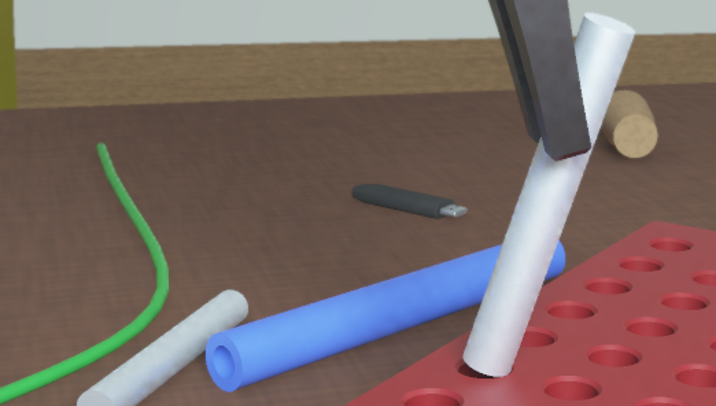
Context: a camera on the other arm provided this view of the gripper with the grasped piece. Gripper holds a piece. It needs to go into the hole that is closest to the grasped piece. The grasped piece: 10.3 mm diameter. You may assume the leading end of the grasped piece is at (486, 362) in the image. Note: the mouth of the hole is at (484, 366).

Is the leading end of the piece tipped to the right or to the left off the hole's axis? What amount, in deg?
17° left
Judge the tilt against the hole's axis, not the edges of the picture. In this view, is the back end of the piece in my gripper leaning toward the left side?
No
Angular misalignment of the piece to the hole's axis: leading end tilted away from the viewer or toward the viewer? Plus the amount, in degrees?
5° away
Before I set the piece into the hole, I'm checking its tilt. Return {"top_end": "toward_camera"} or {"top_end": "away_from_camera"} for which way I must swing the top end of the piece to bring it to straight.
{"top_end": "away_from_camera"}
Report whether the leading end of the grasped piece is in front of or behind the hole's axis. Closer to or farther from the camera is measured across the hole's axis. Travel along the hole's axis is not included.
in front
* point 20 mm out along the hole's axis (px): (487, 274)
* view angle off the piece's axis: 64°
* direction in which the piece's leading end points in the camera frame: [-0.33, 0.91, 0.25]
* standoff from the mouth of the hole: 1.7 mm
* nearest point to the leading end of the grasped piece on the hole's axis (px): (484, 359)
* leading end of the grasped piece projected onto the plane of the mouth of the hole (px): (486, 370)
